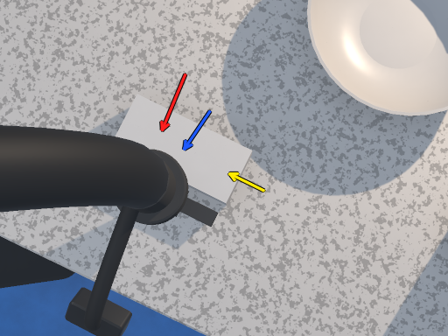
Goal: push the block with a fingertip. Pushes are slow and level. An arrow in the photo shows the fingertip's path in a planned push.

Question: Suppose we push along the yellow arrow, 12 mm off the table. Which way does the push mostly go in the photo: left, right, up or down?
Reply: left

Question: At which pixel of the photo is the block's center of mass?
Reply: [182, 150]

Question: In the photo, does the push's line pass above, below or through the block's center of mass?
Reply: Through it

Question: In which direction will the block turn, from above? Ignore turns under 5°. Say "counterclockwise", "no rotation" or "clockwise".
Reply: no rotation
